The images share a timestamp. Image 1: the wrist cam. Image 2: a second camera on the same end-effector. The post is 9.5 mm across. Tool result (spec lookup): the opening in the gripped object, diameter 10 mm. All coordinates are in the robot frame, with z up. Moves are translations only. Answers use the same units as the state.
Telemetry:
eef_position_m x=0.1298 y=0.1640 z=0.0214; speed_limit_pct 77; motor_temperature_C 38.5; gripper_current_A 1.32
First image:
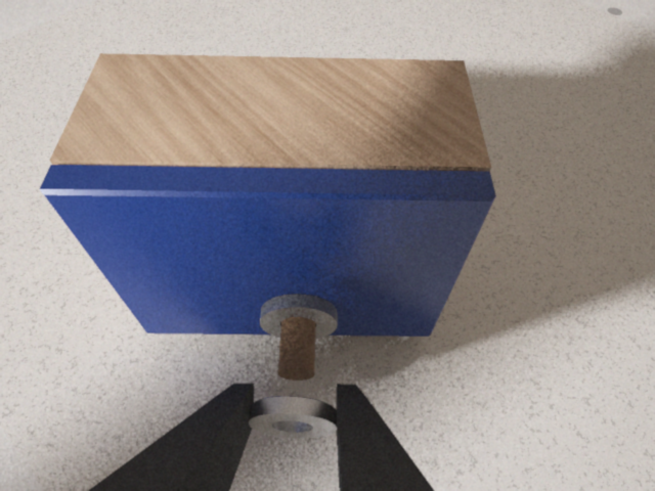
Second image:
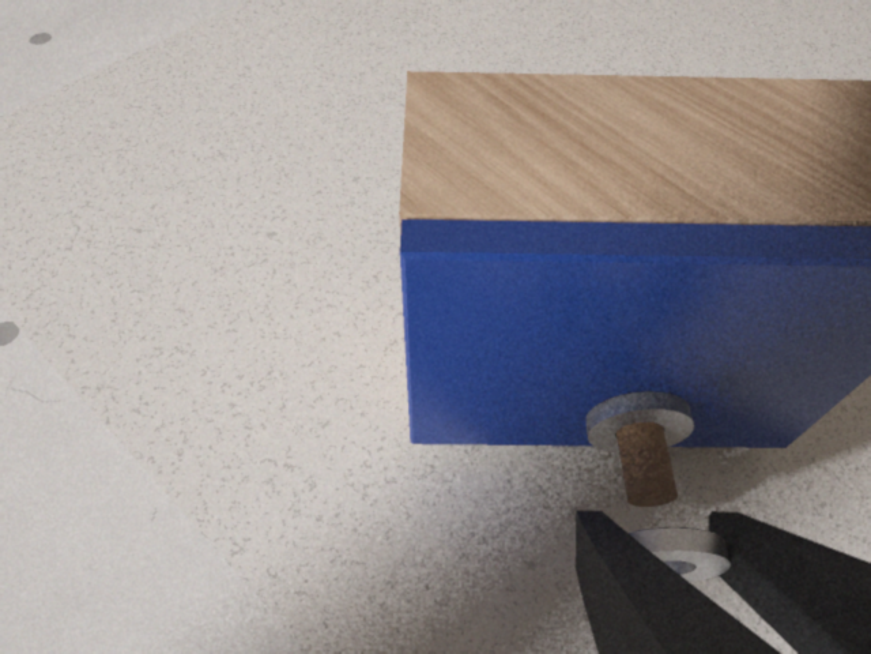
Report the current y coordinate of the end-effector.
0.1640 m
